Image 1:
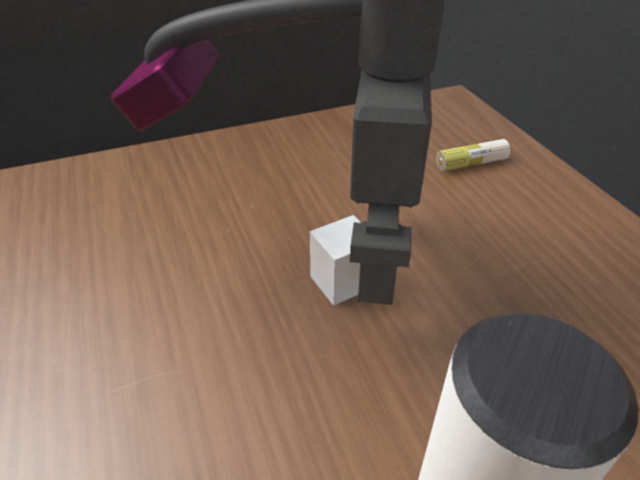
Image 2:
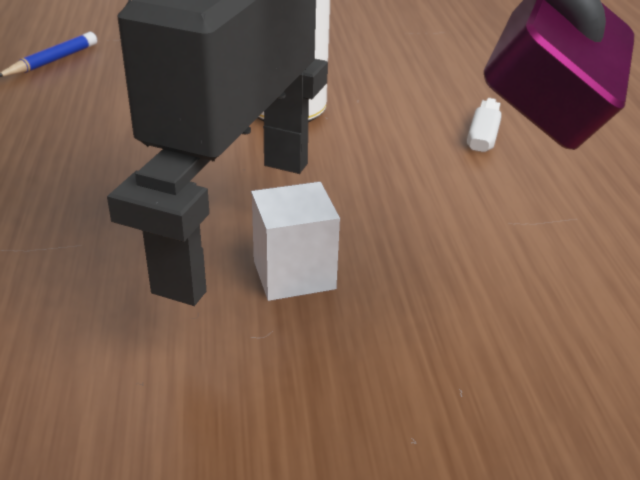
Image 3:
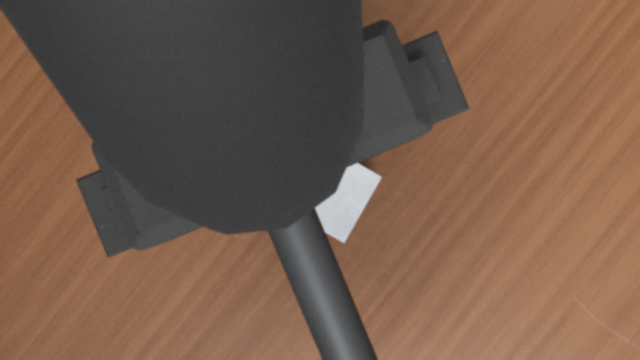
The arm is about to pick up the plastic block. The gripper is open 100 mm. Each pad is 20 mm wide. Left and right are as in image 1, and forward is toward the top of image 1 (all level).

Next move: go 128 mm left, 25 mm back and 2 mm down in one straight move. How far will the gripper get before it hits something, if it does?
All the way
